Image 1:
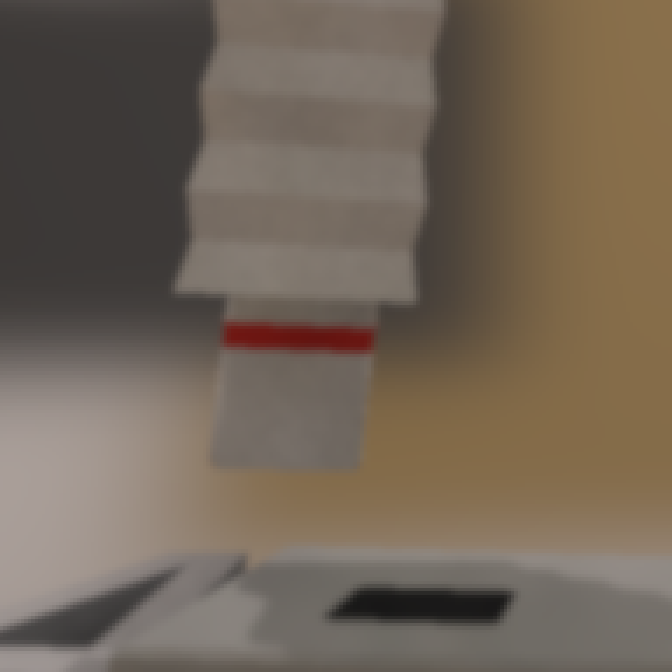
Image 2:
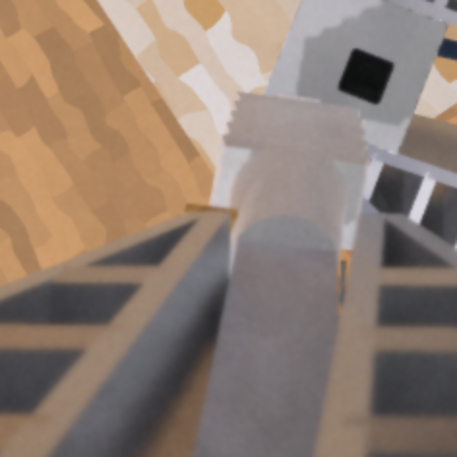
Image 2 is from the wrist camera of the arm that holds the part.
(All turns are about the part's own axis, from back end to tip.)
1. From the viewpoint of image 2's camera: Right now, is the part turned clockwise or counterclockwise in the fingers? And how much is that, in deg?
Clockwise, 10°
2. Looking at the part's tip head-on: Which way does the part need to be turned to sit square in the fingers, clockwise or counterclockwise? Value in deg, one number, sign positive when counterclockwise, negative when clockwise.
-10
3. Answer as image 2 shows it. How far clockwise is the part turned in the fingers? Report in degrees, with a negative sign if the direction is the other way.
10
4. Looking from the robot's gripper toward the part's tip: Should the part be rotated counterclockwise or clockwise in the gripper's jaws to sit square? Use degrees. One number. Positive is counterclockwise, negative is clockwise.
10
